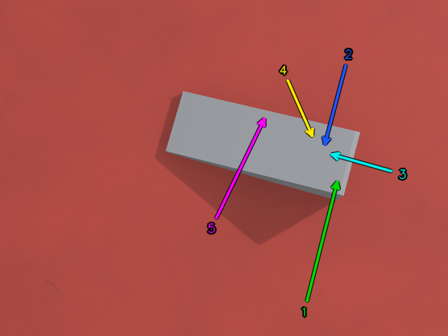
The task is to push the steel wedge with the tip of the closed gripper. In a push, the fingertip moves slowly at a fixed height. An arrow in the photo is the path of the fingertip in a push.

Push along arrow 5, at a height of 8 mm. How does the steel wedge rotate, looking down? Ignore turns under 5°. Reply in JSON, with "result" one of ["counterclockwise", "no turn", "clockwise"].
{"result": "clockwise"}
